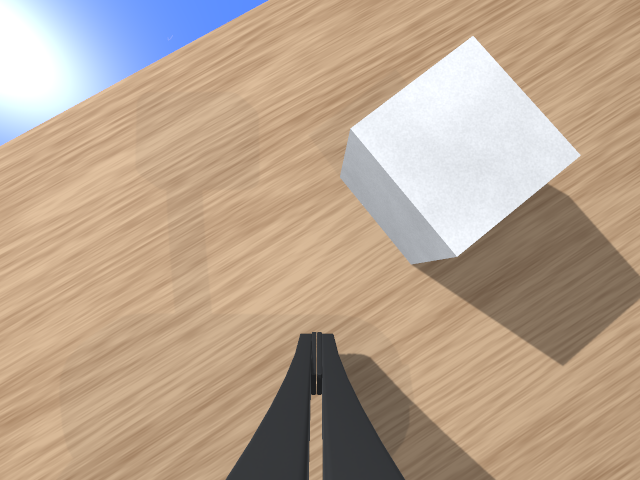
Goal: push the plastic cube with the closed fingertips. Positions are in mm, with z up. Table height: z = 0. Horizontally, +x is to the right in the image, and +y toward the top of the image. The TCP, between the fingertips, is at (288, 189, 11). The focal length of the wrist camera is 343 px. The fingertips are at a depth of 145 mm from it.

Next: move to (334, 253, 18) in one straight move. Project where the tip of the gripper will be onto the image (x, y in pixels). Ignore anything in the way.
(424, 189)

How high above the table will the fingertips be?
18 mm

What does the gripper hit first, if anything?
The plastic cube
